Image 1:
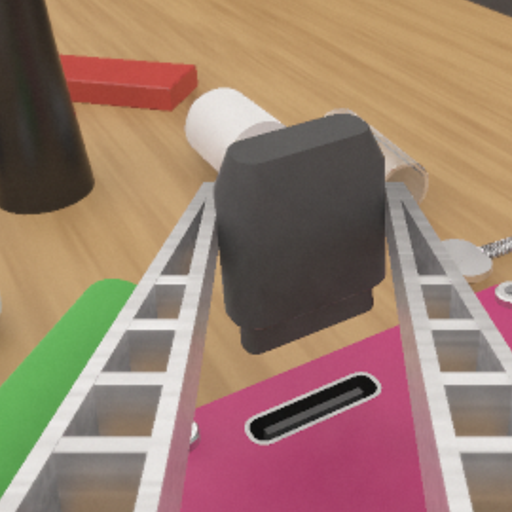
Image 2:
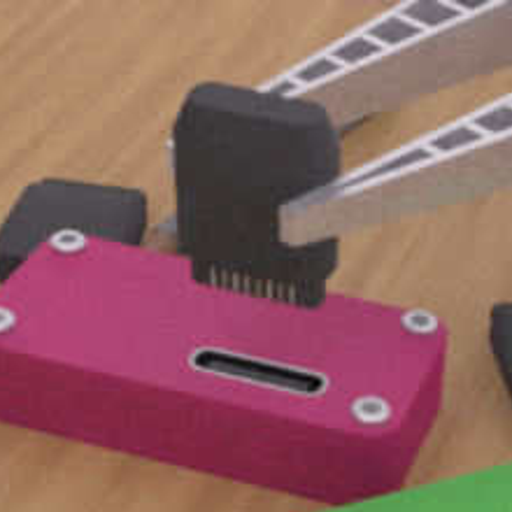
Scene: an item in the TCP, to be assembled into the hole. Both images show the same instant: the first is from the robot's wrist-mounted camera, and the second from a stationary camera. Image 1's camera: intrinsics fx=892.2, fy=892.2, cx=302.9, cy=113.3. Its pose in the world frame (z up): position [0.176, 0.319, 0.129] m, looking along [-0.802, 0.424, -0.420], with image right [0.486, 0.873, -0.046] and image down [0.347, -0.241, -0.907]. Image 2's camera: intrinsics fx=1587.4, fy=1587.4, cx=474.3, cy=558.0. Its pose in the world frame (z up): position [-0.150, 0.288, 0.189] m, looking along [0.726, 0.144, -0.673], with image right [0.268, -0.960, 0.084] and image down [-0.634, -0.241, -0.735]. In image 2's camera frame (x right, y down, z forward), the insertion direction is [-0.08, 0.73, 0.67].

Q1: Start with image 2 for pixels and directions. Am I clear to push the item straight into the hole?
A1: Yes. It's lined up and straight, so push it straight in.

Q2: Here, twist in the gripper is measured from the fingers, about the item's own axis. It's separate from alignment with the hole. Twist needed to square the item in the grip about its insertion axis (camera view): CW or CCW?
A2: CW

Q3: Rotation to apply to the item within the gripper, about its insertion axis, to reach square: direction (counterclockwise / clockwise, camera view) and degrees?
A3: clockwise, 29°

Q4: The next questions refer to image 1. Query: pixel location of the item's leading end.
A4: [308, 324]

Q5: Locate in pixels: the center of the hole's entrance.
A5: [314, 406]

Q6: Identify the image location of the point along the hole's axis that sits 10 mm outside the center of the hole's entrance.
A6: [312, 361]

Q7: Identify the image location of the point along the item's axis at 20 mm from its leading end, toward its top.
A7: [303, 221]

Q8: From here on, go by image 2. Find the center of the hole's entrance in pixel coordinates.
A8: [258, 371]

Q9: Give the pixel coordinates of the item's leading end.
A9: [258, 289]

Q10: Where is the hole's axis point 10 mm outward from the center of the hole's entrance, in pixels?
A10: [258, 325]

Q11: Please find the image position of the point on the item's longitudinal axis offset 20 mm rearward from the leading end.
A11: [257, 186]

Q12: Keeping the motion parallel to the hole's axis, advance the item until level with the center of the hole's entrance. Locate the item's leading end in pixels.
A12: [258, 372]

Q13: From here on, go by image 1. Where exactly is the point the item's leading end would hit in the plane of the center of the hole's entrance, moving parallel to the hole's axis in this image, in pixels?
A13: [313, 406]
